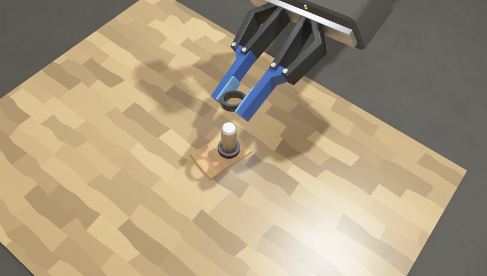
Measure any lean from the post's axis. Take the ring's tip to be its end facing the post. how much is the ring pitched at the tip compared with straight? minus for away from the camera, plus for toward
+15°
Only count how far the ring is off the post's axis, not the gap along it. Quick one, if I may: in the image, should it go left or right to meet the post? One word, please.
left
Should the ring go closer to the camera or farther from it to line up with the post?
Farther
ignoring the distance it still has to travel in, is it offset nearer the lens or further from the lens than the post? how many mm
nearer the lens, 4.8 mm
